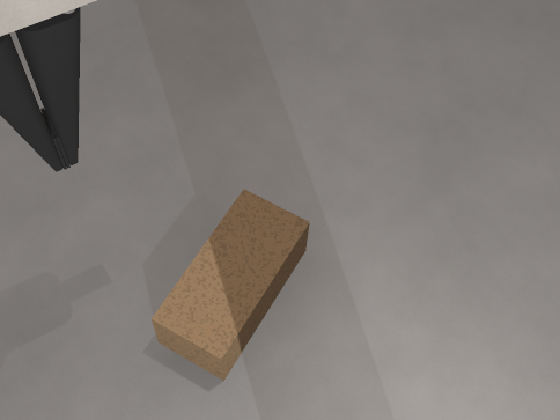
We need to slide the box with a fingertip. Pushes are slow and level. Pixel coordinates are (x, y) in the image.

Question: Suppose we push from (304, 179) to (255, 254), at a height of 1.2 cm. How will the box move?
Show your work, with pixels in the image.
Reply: In the image, it goes mostly down.
The center of mass is at (234, 282).
The push's line passes through the center of mass.
Pushing down, through the center of mass, slides it with almost no turn.
Answer: It slides along with almost no turn.
